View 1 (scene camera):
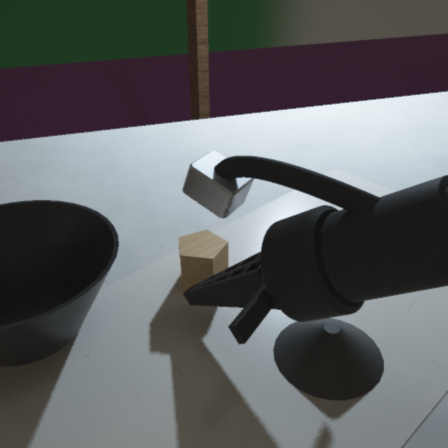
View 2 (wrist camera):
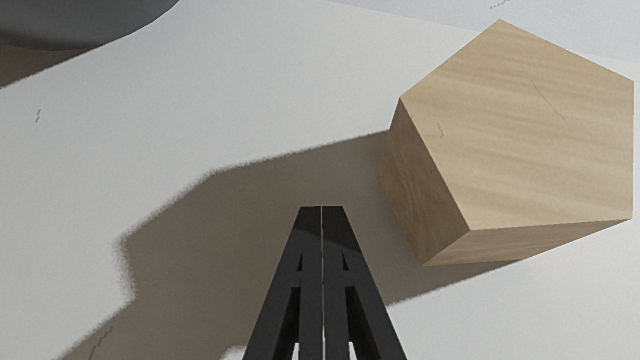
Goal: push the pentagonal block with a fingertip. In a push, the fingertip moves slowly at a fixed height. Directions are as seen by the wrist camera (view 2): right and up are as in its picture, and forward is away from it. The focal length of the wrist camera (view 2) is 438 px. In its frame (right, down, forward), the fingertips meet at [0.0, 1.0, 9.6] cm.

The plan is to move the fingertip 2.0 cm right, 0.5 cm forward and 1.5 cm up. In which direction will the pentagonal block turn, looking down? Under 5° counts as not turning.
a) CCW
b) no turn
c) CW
c

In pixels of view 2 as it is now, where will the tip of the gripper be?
[407, 157]

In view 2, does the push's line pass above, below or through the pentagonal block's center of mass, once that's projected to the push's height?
Above it

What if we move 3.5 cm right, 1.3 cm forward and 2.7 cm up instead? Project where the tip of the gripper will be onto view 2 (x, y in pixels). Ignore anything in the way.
[463, 113]
